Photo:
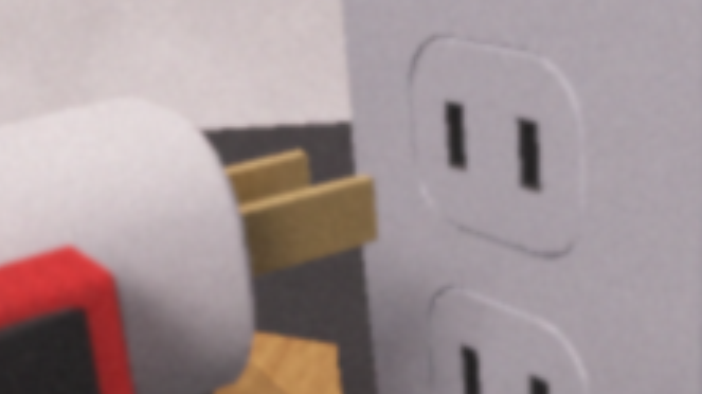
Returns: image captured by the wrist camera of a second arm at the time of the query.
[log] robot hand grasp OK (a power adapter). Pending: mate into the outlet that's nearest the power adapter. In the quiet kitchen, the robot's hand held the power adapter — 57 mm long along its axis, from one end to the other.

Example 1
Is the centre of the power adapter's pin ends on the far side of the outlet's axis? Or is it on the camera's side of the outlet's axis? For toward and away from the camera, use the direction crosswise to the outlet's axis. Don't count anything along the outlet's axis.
Camera's side
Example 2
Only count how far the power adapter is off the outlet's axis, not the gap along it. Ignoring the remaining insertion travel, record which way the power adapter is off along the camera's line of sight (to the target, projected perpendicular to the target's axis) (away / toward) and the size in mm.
Toward, 5.8 mm
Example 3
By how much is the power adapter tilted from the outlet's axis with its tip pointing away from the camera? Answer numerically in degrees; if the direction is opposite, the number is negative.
-3
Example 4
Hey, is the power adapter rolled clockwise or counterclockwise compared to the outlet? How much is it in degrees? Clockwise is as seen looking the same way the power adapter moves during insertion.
0°
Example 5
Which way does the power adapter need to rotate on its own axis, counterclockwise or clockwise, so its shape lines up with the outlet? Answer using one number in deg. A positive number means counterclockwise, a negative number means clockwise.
0
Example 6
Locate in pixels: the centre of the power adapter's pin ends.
(340, 193)
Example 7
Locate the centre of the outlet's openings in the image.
(491, 145)
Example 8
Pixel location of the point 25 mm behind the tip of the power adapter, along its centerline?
(108, 256)
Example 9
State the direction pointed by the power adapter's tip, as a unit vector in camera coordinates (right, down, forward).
[0.77, -0.32, 0.55]
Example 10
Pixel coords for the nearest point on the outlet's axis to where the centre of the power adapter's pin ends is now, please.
(311, 199)
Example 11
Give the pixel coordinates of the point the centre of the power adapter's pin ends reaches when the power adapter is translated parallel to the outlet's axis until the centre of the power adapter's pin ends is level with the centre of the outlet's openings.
(523, 138)
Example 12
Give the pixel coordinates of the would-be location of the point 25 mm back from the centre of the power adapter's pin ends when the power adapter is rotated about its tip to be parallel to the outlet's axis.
(116, 266)
